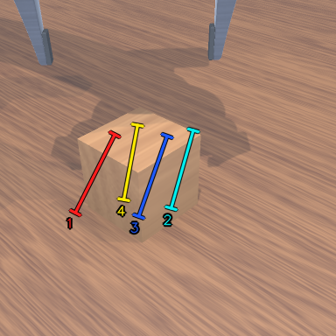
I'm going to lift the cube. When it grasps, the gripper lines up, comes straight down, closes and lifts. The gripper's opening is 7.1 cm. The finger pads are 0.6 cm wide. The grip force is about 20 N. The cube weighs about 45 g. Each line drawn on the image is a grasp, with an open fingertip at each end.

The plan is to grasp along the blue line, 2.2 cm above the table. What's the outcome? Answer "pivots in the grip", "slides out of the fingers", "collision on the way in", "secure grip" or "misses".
secure grip
